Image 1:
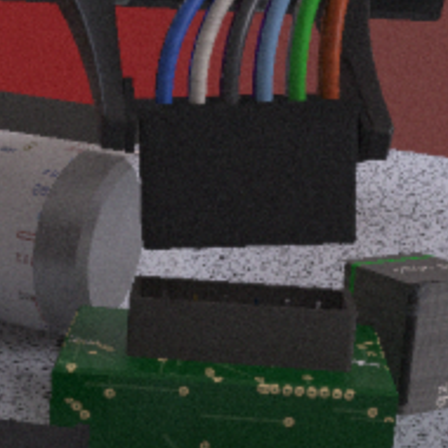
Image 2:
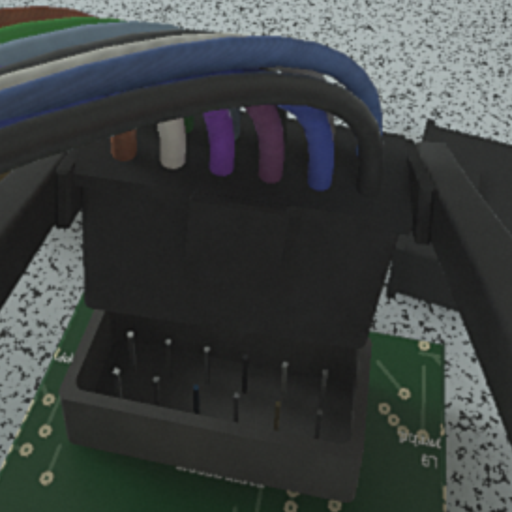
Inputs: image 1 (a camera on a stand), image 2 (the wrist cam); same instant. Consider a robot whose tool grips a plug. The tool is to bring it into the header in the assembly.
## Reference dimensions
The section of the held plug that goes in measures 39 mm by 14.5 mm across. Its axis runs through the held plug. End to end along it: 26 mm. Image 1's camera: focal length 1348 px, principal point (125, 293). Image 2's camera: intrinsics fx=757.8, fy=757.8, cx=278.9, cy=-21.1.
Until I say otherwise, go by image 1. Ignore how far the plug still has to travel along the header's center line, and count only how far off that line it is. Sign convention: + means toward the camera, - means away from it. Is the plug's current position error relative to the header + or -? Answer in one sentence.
The error is +.
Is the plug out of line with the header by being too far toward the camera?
Yes
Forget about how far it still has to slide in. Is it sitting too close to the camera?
Yes
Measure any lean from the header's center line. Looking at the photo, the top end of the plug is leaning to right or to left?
left
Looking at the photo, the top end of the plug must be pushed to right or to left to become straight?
right
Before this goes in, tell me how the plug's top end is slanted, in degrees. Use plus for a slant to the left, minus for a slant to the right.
+4.5°
